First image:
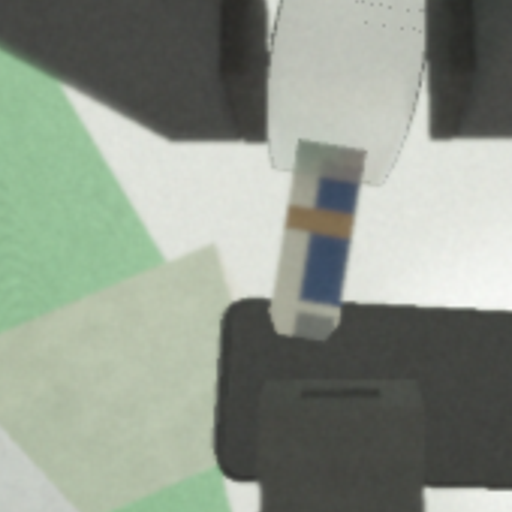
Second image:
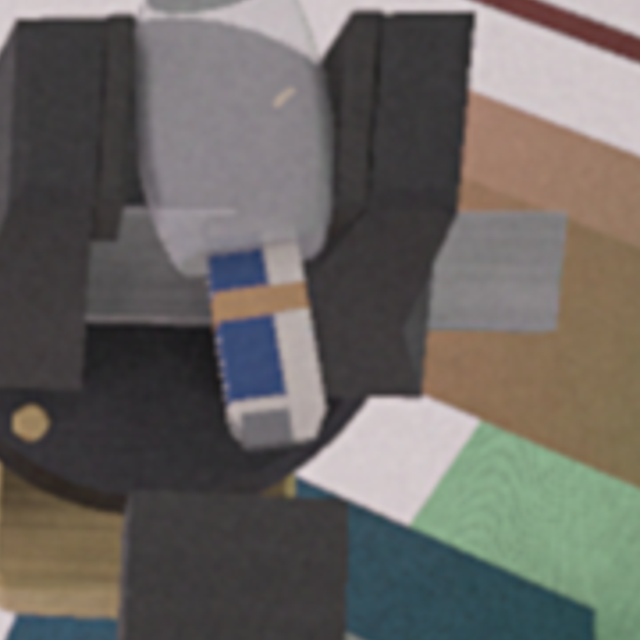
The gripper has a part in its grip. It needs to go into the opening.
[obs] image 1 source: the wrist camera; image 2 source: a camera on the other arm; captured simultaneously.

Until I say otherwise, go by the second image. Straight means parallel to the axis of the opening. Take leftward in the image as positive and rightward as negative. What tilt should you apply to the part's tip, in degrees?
10°
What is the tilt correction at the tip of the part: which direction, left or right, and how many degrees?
Left, 10°
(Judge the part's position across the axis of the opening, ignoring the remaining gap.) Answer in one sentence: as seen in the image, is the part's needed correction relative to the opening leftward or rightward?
Its needed correction is leftward.
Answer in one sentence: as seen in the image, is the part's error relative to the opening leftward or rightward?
Its error is rightward.
